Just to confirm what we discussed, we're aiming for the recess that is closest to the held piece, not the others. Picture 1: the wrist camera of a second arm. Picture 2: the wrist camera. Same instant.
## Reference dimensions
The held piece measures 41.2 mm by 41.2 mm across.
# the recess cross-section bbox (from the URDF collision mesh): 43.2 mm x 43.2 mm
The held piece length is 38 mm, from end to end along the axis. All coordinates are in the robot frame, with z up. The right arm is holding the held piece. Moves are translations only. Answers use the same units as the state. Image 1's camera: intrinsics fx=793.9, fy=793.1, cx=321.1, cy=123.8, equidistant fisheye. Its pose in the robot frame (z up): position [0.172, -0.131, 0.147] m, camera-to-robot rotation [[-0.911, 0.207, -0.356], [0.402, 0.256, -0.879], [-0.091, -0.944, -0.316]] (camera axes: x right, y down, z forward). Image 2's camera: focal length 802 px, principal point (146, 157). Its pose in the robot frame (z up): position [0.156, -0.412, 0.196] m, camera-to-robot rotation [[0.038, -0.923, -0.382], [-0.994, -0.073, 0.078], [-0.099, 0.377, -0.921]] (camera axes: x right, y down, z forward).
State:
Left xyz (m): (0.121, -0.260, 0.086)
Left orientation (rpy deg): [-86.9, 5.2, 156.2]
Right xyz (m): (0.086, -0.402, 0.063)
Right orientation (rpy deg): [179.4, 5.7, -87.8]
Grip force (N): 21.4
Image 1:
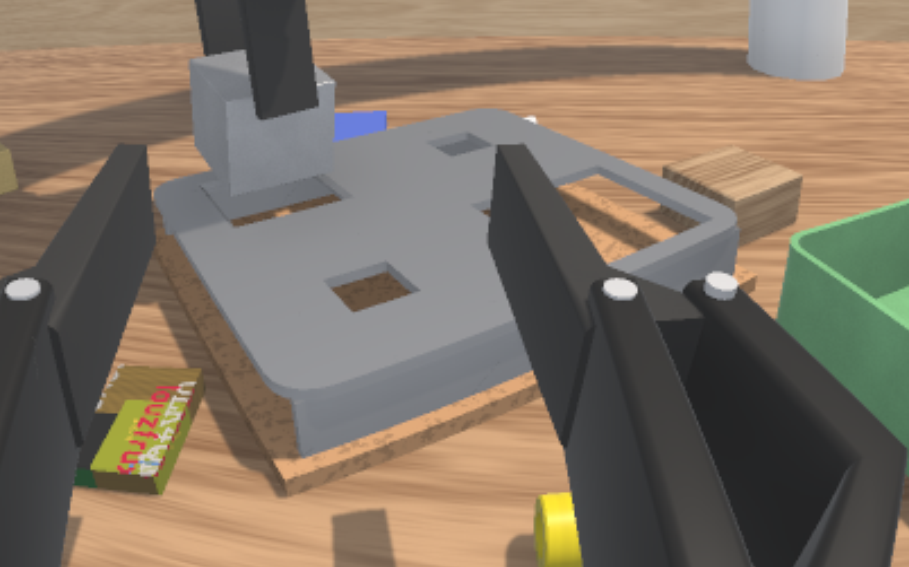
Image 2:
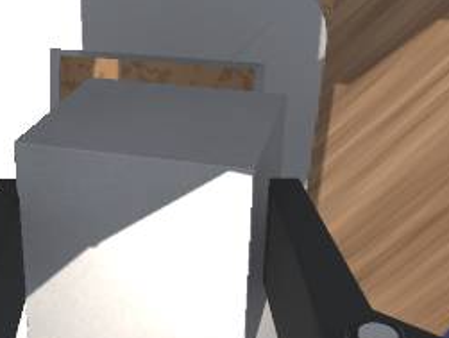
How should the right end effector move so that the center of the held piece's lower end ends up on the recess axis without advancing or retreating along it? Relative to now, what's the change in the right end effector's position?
(0.000, 0.008, 0.000)
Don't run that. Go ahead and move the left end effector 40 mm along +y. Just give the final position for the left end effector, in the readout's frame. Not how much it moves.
(0.121, -0.220, 0.086)
